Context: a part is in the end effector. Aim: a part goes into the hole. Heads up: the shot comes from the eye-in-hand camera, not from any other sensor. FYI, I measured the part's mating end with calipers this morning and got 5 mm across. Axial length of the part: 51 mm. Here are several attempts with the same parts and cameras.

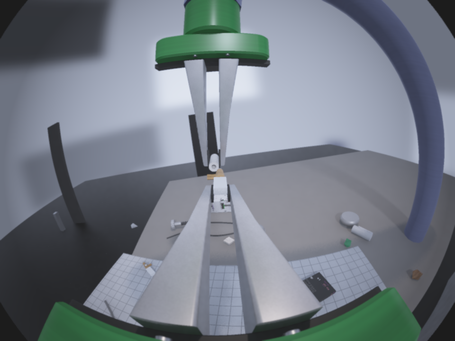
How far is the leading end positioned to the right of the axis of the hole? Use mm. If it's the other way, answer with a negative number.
7

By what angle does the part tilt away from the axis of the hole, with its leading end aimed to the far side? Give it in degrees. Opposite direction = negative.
-0.7
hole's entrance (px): (213, 166)

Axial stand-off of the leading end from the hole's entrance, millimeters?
Can't tell exactly from this far: about 0 to 6 mm. A closer look would settle it.

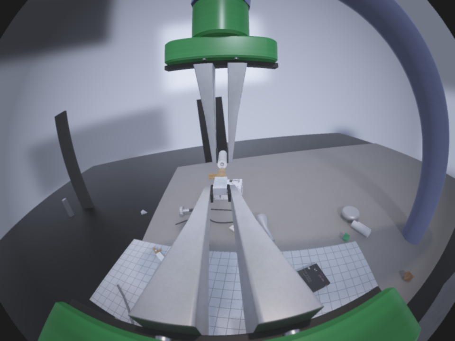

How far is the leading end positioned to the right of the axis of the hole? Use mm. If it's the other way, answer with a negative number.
1

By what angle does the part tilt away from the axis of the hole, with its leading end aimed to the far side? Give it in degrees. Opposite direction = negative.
3.2
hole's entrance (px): (222, 164)

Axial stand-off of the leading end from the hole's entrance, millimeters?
Can't tell exactly from this far: about 1 to 22 mm. A closer look would settle it.

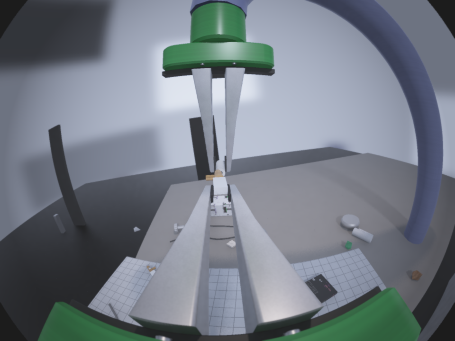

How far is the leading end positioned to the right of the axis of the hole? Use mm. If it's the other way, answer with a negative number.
-3

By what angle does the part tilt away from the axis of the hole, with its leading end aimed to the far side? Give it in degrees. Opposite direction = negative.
0.1
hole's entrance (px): (220, 173)

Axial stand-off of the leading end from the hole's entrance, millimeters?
Can't tell exactly from this far: about 0 to 9 mm. A closer look would settle it.

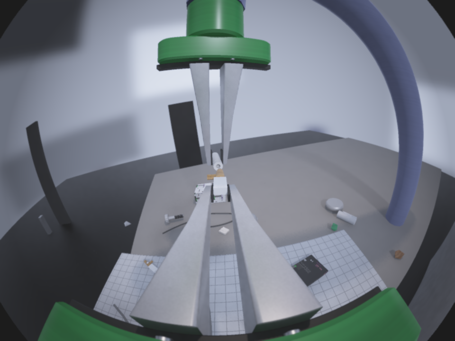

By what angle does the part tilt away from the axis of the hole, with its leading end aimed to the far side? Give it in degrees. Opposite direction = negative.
5.6
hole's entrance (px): (218, 166)

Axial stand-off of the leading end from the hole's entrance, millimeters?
Can't tell exactly from this far: about 0 to 18 mm. A closer look would settle it.

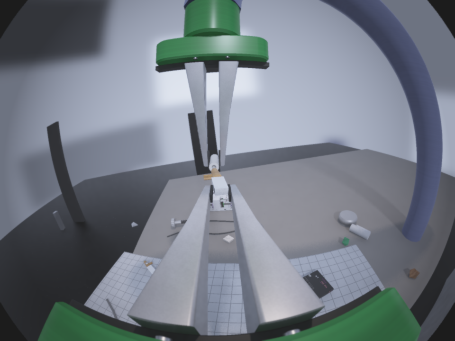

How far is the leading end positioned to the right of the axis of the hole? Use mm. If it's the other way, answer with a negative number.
0

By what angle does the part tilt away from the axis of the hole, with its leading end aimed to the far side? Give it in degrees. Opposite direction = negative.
-1.1
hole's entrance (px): (213, 167)

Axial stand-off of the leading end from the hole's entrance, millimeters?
Can't tell exactly from this far: about 0 to 11 mm. A closer look would settle it.

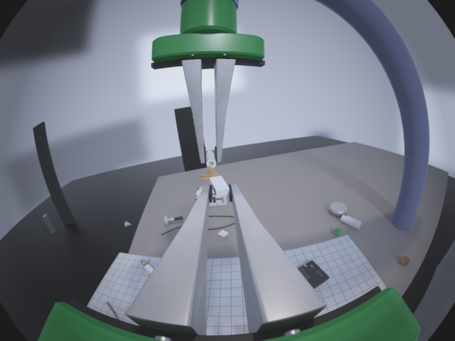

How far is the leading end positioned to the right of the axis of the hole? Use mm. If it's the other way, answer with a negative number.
-3

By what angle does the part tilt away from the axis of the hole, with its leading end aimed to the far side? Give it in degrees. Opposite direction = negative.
-5.2
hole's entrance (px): (211, 163)

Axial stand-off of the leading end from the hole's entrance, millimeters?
Can't tell exactly from this far: about 0 to 16 mm. A closer look would settle it.

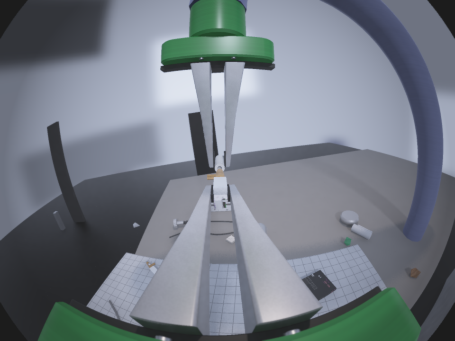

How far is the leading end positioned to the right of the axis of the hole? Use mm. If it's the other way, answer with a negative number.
0

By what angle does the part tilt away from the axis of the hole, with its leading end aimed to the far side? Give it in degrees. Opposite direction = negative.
0.0
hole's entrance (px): (219, 168)

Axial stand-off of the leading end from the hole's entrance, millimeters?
Can't tell exactly from this far: about 0 to 9 mm. A closer look would settle it.

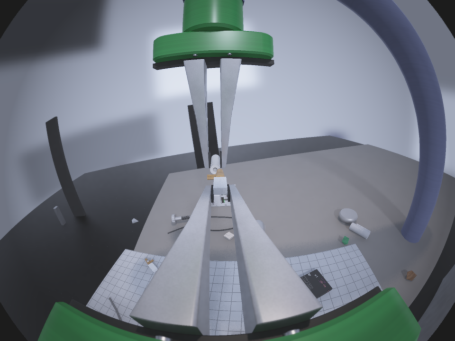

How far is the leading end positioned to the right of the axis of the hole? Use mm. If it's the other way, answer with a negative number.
5

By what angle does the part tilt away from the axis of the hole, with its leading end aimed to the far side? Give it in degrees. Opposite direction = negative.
3.1
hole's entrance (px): (215, 169)

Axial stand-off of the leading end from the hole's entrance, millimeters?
Can't tell exactly from this far: about 0 to 4 mm. A closer look would settle it.
